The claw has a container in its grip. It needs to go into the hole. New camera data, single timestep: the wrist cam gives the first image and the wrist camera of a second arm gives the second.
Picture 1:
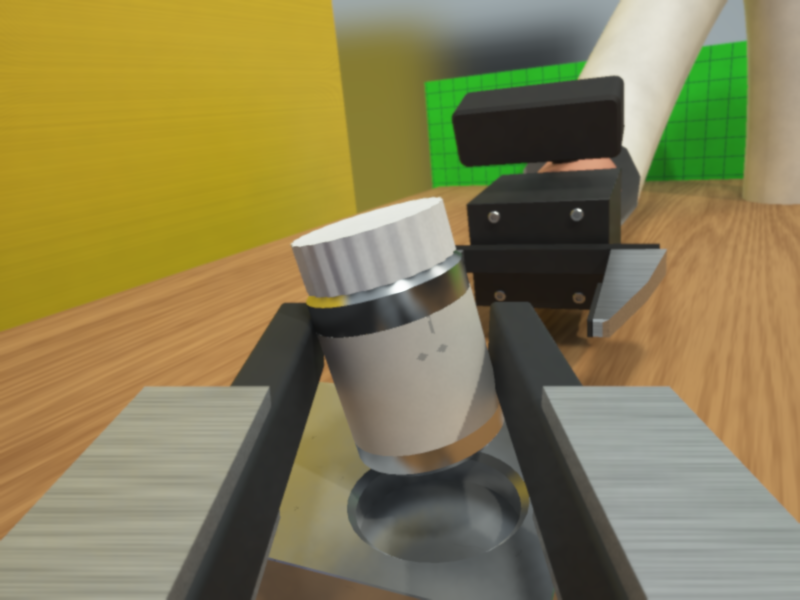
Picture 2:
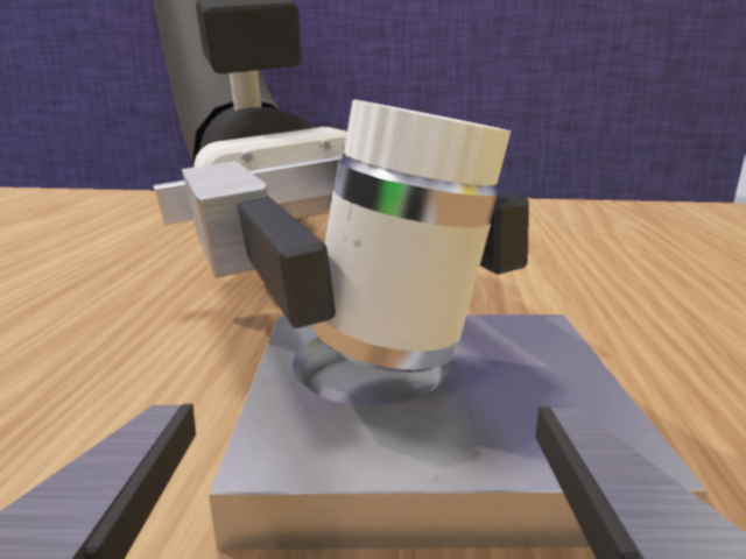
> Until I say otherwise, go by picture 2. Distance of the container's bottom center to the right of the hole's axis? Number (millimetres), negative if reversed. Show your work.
Bottom at (383, 338), hole at (370, 360)
Gap along the axis ≈ 11.5 mm
Pushed straight in, it lands at (383, 376)
Its miss has a component of 12.4 px right
Scale that way ≈ 3.53 px/mm
Offset = 12.4 / 3.53 = 3.5 mm
Final answer: 3.5
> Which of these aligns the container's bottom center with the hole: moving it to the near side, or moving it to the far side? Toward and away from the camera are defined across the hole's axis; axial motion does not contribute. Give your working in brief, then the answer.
Picture 2: bottom at (383, 338), hole at (370, 360)
Picture 1: bottom at (432, 435), hole at (436, 496)
Let g be the gap along the axis, d the offset away from picture 2's camera, and s the offset to the right in picture 2
s ≈ 3.5 mm
In picture 2 it looks 5.6 mm out along the axis: 0.87 g + 0.5 d - 0.01 s = 5.6
In picture 1 it looks 14.9 mm out along the axis: 0.8 g - 0.54 d + 0.24 s = 14.9
Solving: g = 11.6 mm, d = -8.9 mm
Final answer: far side
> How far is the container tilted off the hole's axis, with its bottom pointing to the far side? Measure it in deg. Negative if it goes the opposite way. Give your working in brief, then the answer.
If it were straight, the container would be seen about 63° from end-on
It's seen about 65° from end-on
Its top leans 65 - 63 = 2° to the far side, so its bottom points to the near side
Final answer: -2
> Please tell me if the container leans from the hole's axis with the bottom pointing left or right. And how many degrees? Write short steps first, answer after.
Bottom at (383, 338)
50 mm back along its center line: (423, 150)
If it were straight, that would be at (383, 147)
The difference has a component of 40.5 px right
At about 4.25 px/mm, that's 40.5 / 4.25 = 9.5 mm
Its top leans asin(9.5 / 50) = 11° that way, so its bottom points left
Final answer: 11° left
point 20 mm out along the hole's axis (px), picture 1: (430, 425)
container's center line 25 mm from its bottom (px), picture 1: (405, 348)
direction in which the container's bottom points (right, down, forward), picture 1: [0.28, 0.93, 0.25]
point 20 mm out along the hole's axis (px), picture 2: (370, 296)
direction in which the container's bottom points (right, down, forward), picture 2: [-0.19, 0.93, 0.32]
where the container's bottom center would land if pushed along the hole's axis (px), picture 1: (435, 473)
